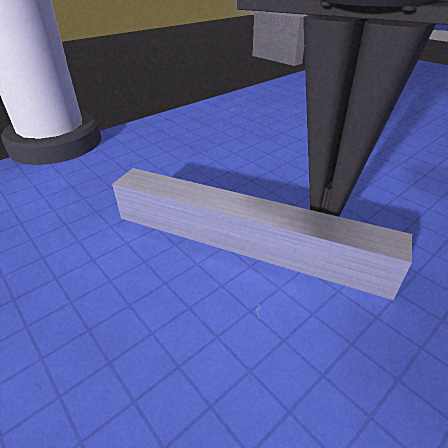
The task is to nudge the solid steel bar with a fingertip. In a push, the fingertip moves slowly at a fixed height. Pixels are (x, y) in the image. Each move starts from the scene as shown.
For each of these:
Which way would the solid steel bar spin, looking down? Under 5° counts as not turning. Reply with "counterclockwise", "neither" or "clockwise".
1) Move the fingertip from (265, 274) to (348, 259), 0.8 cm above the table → counterclockwise
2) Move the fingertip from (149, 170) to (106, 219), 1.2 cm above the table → counterclockwise
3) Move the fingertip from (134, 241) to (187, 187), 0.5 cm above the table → clockwise
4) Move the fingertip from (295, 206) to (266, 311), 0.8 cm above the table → clockwise
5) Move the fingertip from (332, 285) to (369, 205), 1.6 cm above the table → counterclockwise
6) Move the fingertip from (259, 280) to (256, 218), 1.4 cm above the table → counterclockwise
